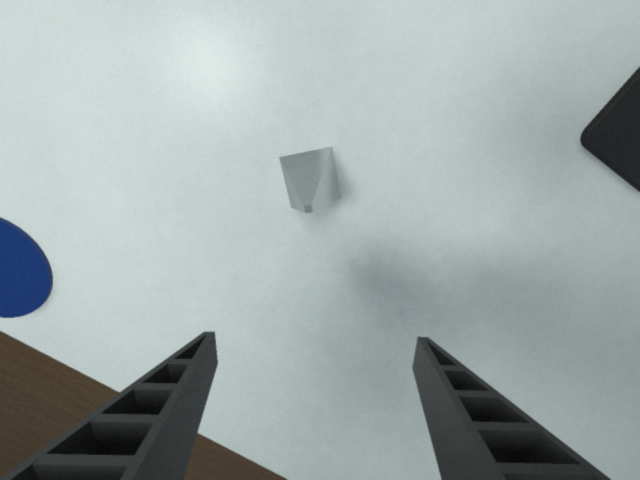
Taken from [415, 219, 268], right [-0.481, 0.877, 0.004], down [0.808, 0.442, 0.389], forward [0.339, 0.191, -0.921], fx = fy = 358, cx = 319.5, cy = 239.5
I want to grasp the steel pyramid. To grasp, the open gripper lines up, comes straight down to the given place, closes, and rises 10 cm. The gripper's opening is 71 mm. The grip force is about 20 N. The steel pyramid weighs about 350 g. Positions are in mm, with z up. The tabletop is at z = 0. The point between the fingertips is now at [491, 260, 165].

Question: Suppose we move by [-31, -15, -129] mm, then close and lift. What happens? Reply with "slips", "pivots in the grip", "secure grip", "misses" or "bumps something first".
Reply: secure grip

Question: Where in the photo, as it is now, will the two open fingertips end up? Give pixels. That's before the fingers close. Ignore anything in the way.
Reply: [265, 173] and [373, 177]

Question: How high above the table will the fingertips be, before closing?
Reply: 36 mm
